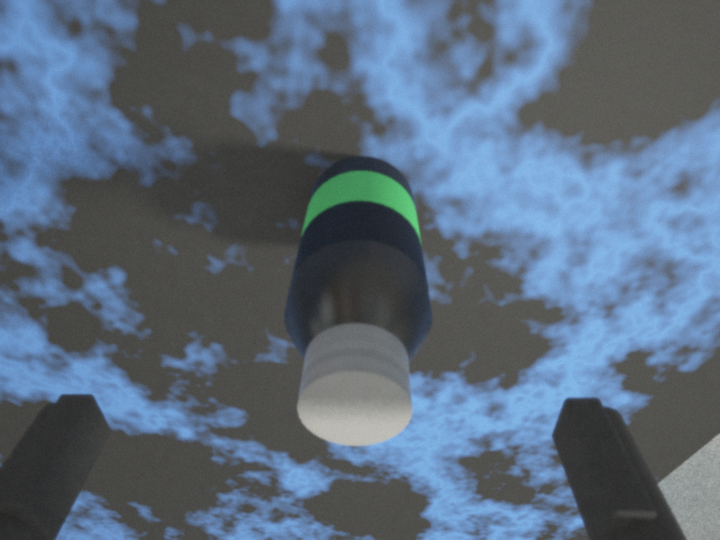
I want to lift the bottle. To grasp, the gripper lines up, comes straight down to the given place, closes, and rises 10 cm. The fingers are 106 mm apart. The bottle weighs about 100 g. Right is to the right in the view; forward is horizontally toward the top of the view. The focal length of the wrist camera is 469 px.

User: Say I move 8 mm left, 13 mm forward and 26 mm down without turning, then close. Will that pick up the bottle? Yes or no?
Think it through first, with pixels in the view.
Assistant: Open fingertips: (104, 300) and (506, 301)
Their height above the table: 86 mm
Way in: clear.
The fingers overlap it by 22 mm from their tips.
They meet a corner or a slope.
That's too steep for friction to hold.
Answer: No

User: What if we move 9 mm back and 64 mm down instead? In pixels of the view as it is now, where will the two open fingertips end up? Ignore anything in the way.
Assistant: (195, 283) and (492, 284)

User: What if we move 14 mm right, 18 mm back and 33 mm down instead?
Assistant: (216, 364) and (554, 366)

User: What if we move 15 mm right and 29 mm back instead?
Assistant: (194, 483) and (588, 487)

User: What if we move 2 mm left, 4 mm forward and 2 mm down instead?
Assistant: (95, 396) and (550, 400)

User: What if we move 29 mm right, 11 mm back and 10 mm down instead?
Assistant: (242, 411) and (646, 414)

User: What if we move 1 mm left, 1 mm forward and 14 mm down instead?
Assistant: (126, 366) and (536, 368)

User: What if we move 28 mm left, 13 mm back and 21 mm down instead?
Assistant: (55, 381) and (422, 383)
